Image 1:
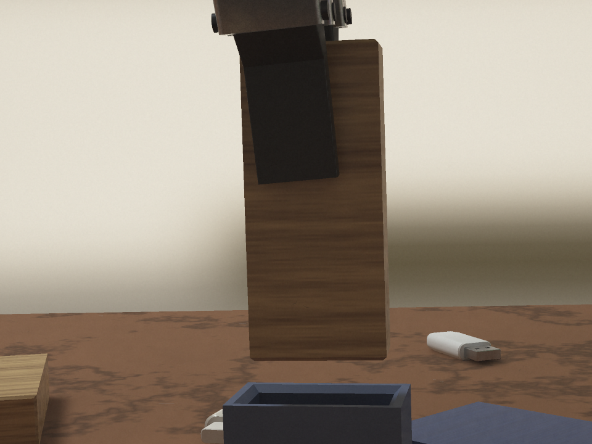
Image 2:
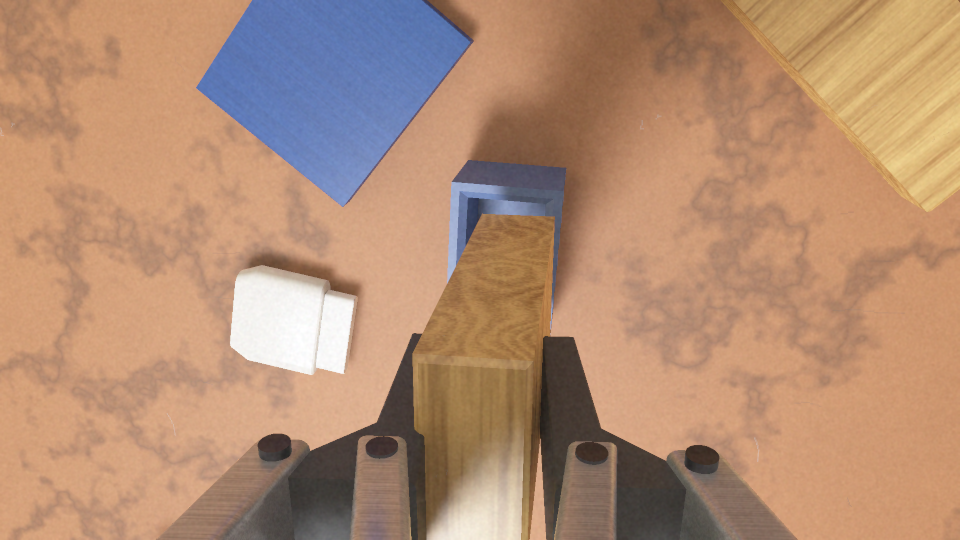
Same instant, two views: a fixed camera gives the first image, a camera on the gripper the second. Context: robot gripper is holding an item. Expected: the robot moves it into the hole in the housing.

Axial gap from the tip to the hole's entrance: 11.7 mm
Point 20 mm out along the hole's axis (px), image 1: (317, 320)
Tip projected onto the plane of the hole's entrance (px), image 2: (520, 267)

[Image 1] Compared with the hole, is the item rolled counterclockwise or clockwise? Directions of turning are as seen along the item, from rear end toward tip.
Counterclockwise

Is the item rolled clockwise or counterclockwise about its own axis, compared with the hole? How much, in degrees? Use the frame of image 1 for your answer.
Counterclockwise, 3°
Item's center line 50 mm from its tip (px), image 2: (494, 372)
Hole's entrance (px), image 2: (501, 272)
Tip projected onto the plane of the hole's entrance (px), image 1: (323, 398)
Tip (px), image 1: (321, 355)
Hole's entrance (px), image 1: (319, 394)
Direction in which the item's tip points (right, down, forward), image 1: [0.03, 1.00, 0.06]
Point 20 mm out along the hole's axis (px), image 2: (492, 299)
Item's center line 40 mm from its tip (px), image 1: (317, 204)

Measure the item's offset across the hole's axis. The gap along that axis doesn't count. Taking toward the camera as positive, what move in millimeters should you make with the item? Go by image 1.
-5.3 mm

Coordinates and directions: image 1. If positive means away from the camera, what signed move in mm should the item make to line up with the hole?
+5.3 mm
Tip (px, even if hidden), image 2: (516, 282)
